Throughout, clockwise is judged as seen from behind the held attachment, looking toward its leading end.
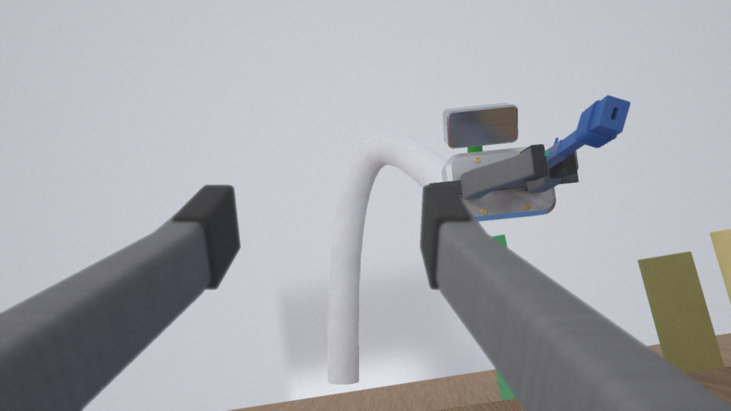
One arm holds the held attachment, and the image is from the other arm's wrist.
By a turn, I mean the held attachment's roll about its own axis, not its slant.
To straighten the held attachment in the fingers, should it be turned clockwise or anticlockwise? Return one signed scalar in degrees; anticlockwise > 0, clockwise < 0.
-25
